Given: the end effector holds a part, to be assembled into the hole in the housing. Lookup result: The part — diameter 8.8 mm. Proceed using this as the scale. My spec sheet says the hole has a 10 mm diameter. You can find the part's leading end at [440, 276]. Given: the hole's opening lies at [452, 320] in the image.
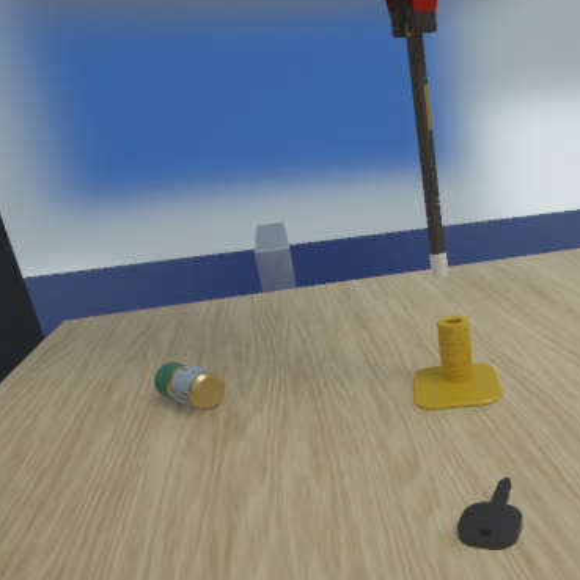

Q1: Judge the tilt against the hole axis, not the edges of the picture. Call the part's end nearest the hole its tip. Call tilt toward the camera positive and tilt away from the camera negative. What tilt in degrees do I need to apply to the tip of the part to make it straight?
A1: +2°

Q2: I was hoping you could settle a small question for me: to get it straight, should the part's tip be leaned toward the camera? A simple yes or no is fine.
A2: Yes

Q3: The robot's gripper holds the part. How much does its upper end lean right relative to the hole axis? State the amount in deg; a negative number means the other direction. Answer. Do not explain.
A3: -1

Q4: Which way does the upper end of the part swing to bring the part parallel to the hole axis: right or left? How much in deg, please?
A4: 1 deg right

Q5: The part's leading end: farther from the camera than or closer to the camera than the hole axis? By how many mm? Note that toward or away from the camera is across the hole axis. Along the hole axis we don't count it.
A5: Hard to tell from this view: probably between 10.0 mm closer and 2.0 mm farther. A closer look or another angle would help.

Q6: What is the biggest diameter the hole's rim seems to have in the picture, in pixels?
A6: 18

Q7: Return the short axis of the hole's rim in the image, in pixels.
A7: 6

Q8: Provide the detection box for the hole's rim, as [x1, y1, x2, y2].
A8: [444, 317, 461, 323]

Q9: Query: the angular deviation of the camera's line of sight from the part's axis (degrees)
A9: 73

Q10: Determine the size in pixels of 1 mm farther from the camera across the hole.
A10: 0.6

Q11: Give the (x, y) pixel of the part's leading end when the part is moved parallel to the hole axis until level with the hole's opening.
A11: [444, 322]
